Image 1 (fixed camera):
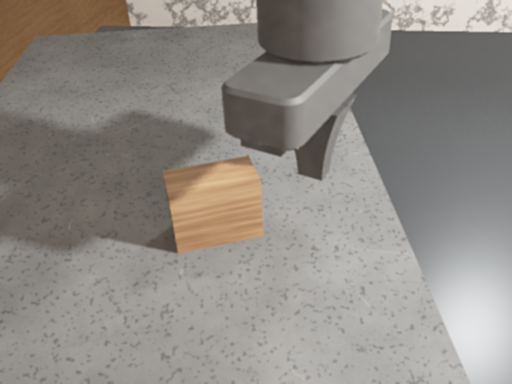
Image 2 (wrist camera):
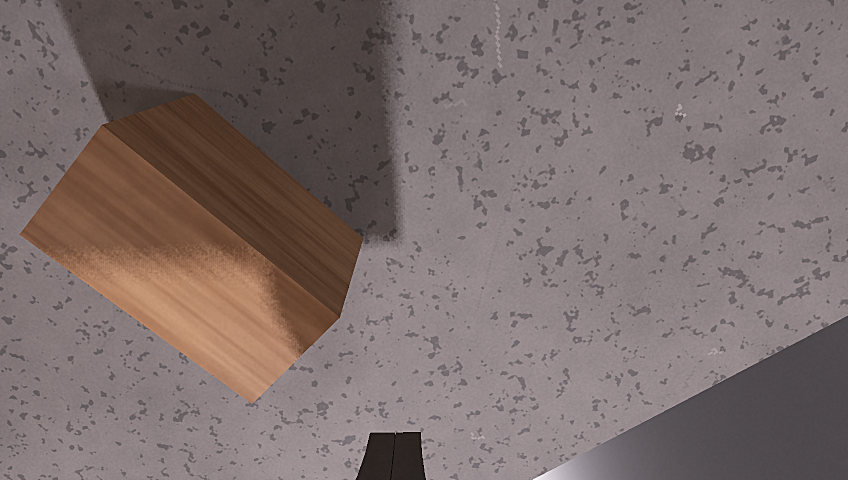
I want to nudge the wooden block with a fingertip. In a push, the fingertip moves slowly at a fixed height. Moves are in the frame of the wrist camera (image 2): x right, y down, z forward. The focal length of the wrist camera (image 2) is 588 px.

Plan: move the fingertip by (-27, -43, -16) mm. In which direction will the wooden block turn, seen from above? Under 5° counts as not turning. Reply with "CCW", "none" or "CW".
CCW

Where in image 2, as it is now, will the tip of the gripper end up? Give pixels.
(266, 280)

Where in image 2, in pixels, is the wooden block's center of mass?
(221, 236)

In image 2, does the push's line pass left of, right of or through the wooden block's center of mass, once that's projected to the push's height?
Right of it
